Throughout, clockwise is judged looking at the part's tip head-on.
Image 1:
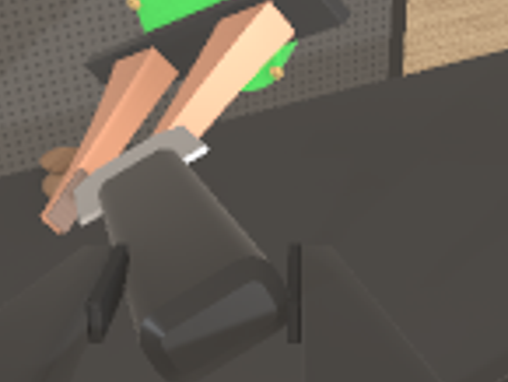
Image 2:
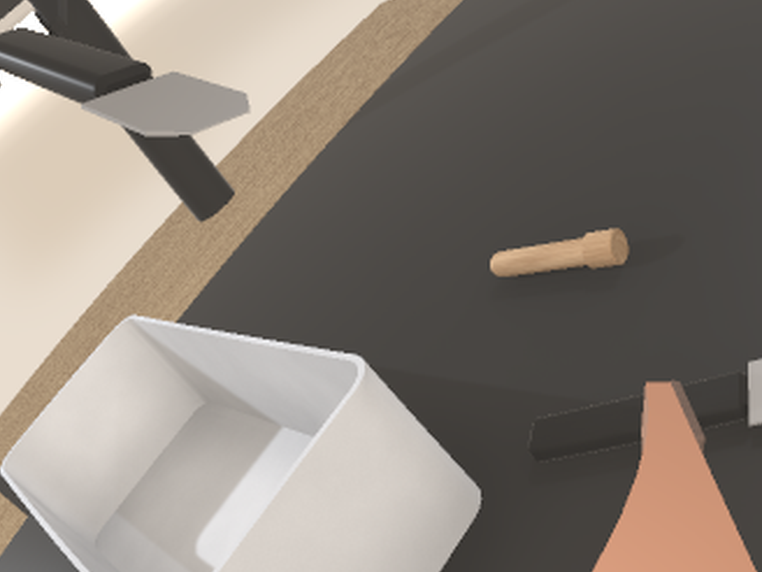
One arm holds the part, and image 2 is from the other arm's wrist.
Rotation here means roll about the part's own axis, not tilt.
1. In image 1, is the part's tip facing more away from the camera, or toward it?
away
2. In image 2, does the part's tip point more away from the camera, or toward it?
toward
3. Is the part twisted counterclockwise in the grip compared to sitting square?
no
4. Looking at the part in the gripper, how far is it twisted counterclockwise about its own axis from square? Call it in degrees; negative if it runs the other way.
-29
